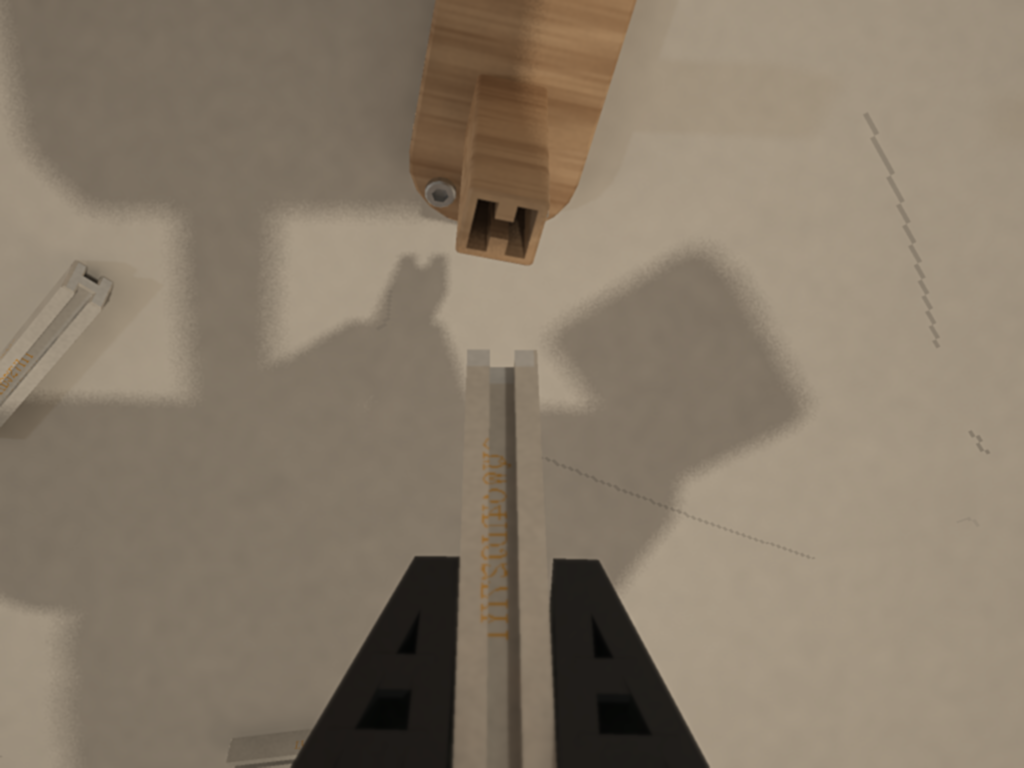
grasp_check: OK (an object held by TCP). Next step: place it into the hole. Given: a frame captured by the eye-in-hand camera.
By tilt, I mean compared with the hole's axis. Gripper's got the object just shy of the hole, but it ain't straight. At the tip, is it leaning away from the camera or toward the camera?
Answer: Away
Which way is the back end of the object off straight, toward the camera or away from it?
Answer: Toward the camera, by 3°.
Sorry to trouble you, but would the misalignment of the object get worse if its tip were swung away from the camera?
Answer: Yes
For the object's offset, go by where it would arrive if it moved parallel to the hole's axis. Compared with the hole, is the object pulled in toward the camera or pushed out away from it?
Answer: Pushed out
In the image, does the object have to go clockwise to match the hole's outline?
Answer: Yes.
